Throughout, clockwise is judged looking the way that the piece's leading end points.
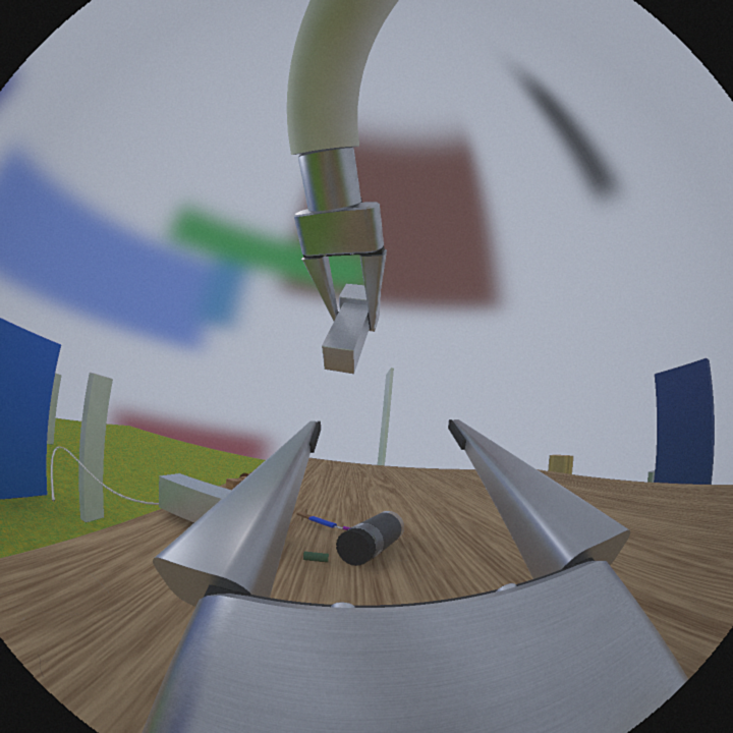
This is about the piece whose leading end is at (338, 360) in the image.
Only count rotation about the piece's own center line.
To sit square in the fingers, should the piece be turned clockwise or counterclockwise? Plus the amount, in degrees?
8° clockwise
